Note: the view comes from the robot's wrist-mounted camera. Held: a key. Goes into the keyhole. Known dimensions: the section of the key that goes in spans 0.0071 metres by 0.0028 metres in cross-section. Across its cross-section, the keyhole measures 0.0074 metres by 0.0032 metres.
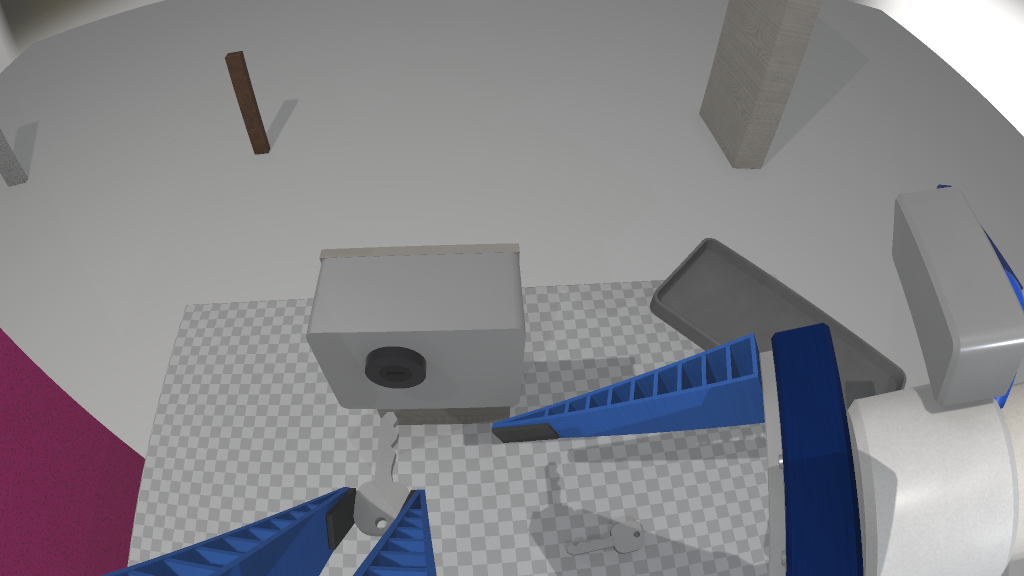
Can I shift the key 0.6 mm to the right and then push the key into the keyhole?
No. Swing the key's tail end 3.1° further from the camera, pivoting on its tip. Then make that move, and guide it straight in.

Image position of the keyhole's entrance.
(395, 373)

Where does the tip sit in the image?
(391, 413)

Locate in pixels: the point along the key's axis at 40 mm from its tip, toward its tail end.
(382, 516)

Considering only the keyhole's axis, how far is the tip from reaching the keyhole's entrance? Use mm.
17.4 mm

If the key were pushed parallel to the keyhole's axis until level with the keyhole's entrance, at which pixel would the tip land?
(393, 373)

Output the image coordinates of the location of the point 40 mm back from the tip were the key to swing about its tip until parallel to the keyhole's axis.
(386, 518)
